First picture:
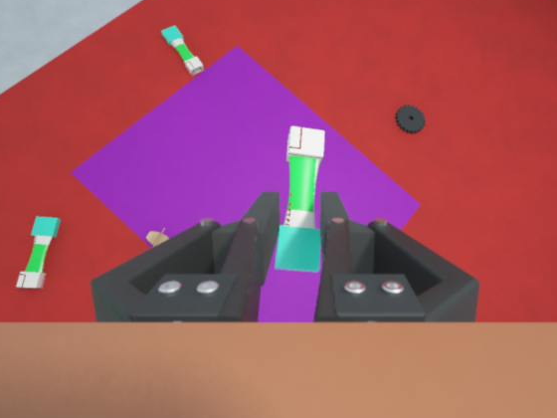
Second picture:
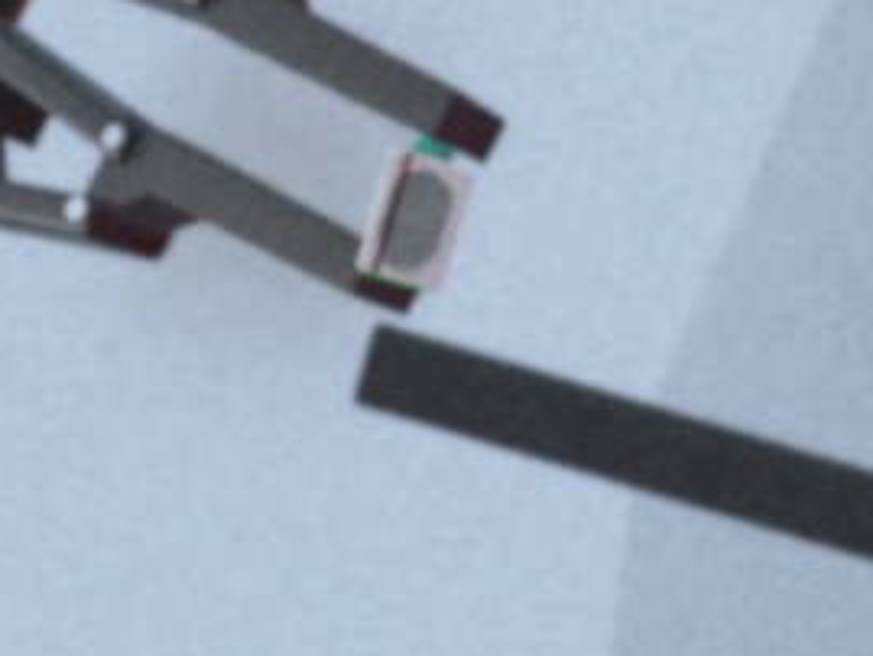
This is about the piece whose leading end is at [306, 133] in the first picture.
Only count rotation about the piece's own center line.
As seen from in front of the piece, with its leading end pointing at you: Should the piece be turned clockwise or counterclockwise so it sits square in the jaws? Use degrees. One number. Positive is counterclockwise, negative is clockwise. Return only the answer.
-11
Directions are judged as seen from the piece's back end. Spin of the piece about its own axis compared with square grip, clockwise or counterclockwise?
Clockwise
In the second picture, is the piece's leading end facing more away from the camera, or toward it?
Toward
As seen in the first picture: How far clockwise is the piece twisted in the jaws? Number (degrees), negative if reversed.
11
